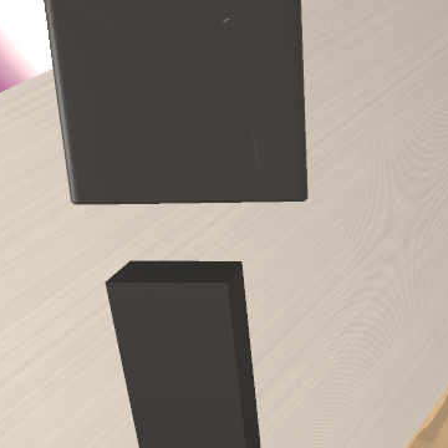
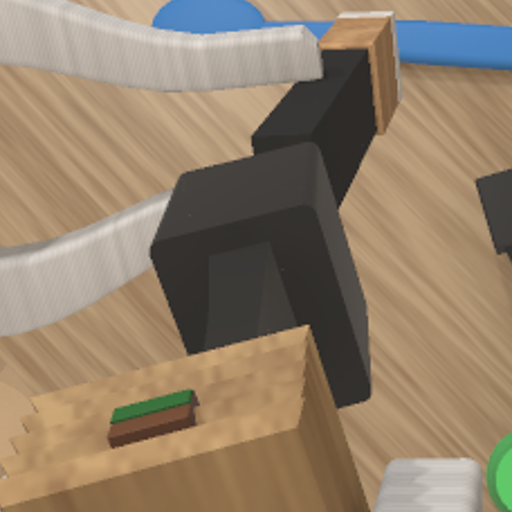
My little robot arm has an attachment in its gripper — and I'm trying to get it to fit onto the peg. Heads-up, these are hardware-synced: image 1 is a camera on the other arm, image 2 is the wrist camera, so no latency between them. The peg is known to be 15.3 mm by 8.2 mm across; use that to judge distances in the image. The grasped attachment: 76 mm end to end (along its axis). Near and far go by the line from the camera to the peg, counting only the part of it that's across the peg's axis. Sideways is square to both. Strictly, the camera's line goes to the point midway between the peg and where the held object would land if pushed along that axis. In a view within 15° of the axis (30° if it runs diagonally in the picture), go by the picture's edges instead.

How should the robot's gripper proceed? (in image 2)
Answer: Tilt the attachment's back end 8 deg left and 6 deg farther from the camera, pivoting on its leading end. Twist it 9 deg clockwise, as seen from its back end. Shift the attachment 2.6 mm left and 3.8 mm closer to the camera. Then guide it straight on.
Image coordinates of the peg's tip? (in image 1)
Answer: (176,271)
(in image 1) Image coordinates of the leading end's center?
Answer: (202,198)
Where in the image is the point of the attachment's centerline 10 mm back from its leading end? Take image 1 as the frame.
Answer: (195,111)
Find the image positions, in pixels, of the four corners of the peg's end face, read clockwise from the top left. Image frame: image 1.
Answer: (105,282), (130,260), (242,261), (227,283)
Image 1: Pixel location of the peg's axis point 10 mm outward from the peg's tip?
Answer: (164,194)
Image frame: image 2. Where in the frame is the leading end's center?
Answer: (276,246)
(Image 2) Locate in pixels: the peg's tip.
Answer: (288,188)
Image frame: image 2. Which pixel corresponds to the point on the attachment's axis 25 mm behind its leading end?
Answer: (265,327)
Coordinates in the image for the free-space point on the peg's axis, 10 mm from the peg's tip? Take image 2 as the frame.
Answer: (271,214)
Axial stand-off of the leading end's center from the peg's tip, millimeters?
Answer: 9.6 mm
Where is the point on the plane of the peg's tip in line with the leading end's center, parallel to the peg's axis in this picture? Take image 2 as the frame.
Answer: (291,219)
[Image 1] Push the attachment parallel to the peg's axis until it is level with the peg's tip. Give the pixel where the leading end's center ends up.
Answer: (211,272)
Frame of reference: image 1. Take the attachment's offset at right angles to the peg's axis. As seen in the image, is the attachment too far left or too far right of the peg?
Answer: Too far right
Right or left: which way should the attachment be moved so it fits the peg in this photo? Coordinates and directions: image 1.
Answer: left
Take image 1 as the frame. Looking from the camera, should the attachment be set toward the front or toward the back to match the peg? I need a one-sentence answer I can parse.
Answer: It should be set toward the back.
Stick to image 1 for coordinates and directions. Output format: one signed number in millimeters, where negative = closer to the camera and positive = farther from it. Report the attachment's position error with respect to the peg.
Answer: -1.6
